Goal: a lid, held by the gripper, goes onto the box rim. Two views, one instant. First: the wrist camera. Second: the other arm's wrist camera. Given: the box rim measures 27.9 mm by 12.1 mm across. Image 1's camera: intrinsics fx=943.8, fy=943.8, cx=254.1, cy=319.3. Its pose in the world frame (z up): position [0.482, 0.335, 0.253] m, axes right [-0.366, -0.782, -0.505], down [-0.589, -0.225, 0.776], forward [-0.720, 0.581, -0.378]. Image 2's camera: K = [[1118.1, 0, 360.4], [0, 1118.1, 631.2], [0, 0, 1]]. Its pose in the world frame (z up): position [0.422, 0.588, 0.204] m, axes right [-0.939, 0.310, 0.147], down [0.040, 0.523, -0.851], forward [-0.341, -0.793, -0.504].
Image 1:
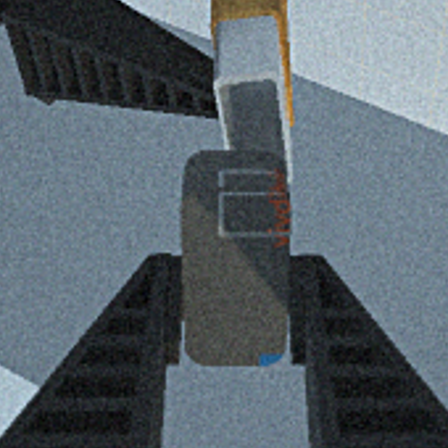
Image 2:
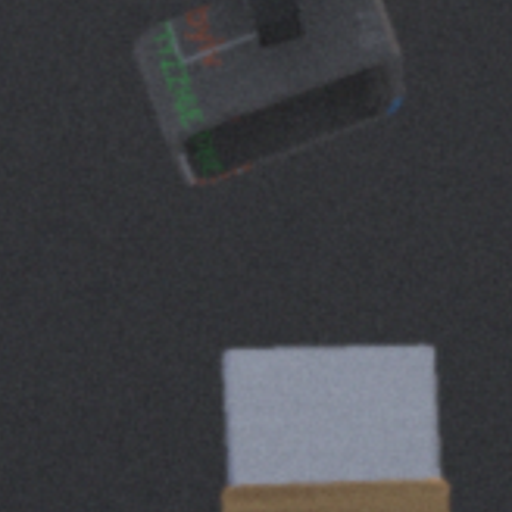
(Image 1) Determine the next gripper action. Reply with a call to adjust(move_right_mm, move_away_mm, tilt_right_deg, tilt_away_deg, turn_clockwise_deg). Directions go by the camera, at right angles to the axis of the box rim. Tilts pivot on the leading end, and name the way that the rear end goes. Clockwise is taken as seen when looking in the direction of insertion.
adjust(3.7, 3.2, -1, 17, -8)

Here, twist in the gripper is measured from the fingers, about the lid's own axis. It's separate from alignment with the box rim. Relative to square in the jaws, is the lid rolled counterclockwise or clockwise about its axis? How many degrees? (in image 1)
0 degrees
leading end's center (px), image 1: (235, 239)
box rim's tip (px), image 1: (255, 134)
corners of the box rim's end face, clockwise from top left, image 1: (211, 77), (278, 70), (293, 185), (233, 191)
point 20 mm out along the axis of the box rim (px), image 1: (256, 207)
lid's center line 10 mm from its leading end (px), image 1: (235, 269)
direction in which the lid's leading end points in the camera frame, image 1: [-0.02, -0.55, 0.83]
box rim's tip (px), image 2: (326, 360)
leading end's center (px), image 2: (290, 124)
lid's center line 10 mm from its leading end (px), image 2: (265, 55)
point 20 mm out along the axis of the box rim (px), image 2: (319, 214)
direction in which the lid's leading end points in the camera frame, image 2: [0.34, 0.94, -0.04]
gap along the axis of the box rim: 30.8 mm
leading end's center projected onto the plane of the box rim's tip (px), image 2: (301, 354)
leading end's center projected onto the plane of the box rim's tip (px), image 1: (235, 121)

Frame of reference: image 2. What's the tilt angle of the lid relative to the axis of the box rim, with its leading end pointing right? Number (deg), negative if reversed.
17

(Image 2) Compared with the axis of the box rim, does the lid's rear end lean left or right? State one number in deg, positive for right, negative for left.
-17

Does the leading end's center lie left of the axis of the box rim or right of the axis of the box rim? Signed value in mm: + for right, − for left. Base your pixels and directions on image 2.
-3.4

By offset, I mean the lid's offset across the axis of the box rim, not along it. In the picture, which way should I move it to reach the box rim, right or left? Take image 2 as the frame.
right
